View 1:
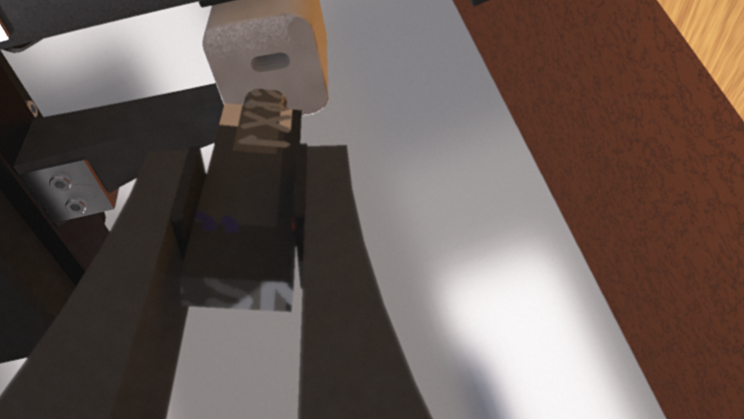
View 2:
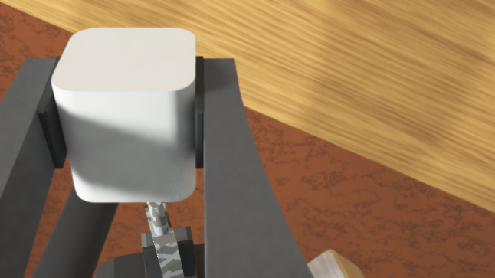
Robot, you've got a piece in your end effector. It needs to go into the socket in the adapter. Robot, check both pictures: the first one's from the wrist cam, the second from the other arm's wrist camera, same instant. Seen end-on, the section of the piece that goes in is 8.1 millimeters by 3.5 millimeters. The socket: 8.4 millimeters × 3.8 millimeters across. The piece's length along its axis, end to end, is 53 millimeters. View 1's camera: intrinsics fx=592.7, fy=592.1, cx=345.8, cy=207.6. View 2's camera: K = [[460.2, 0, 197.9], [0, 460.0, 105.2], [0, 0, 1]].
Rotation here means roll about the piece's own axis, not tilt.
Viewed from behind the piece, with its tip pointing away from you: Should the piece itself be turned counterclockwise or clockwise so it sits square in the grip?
counterclockwise

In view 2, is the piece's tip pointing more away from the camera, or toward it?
toward

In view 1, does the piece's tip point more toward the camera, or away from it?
away
